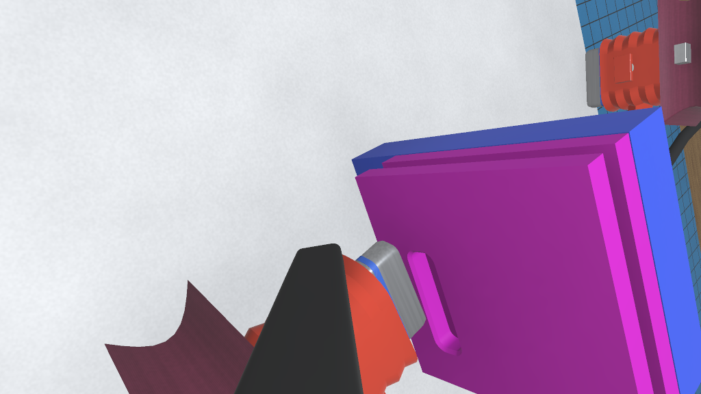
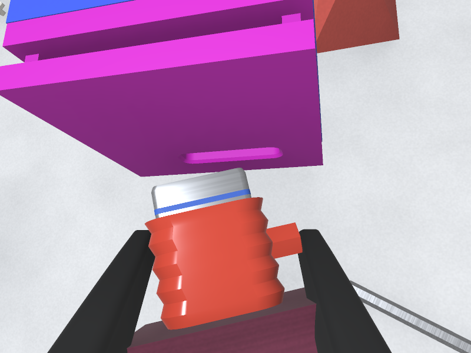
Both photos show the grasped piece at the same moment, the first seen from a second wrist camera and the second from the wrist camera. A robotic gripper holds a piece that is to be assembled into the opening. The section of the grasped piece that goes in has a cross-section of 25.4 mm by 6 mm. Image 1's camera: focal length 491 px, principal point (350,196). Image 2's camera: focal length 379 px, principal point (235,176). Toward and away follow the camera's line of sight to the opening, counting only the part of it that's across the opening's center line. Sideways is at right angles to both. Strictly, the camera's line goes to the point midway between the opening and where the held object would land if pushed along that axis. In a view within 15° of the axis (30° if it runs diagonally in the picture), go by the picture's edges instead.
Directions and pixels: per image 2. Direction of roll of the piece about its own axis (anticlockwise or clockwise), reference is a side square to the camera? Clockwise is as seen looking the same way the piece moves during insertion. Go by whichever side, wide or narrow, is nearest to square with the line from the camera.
Anticlockwise
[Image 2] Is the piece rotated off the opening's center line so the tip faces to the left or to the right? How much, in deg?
13° left
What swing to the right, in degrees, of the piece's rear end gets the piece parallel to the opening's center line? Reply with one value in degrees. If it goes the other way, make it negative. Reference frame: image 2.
-13
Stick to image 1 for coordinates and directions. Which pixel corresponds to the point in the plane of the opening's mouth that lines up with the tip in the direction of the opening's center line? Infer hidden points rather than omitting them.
(420,270)
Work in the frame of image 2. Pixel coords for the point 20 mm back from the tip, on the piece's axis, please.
(213,253)
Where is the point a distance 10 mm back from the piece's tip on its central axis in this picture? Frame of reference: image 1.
(373,311)
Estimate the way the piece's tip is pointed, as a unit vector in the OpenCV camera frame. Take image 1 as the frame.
[0.71, -0.58, 0.39]
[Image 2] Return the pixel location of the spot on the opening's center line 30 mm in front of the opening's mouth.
(228,273)
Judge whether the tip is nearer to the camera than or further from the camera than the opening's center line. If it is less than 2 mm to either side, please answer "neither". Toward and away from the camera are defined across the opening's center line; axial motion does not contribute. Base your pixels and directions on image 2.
Further
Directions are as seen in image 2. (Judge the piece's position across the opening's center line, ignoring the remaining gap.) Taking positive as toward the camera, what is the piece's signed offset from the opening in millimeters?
-3.7 mm
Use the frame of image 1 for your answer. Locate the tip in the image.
(404,281)
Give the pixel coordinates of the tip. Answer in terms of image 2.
(198,178)
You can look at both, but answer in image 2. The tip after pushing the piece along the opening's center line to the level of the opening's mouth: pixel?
(198,159)
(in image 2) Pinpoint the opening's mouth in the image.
(229,156)
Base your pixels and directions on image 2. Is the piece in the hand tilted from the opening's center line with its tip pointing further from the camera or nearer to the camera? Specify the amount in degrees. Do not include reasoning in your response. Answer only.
3° nearer
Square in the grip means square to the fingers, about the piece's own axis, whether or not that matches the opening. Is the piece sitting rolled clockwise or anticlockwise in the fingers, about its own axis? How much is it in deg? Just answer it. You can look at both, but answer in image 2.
0°
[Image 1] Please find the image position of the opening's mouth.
(434,304)
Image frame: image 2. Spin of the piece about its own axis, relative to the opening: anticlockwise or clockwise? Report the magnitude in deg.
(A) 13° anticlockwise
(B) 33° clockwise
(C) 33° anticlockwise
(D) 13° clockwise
D
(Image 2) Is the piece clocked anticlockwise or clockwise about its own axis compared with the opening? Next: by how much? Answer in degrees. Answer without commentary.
13° clockwise
